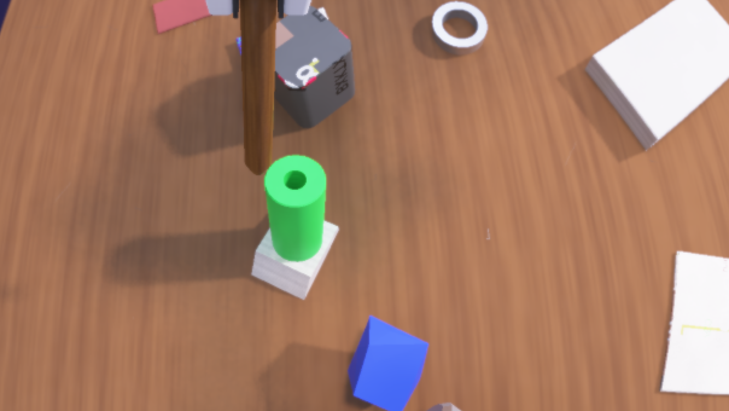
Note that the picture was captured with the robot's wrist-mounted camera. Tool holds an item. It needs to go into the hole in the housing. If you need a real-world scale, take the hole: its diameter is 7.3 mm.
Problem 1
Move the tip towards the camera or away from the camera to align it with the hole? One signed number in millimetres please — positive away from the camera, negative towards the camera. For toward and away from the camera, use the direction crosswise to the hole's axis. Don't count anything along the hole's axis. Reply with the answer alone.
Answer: +12.3
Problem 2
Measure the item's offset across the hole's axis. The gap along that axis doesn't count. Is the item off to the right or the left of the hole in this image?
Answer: The left
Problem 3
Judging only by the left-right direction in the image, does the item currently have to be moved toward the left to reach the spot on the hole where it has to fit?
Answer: No
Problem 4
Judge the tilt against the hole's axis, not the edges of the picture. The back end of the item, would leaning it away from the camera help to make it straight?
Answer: No
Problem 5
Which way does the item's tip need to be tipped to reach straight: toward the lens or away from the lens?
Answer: Away from the lens, by 3°.
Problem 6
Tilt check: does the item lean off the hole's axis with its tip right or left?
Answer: left
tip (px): (258, 170)
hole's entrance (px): (295, 179)
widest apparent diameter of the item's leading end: 13 px
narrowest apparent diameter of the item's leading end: 10 px
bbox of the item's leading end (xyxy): [252, 165, 264, 175]
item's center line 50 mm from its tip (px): (258, 12)
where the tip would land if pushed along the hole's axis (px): (265, 217)
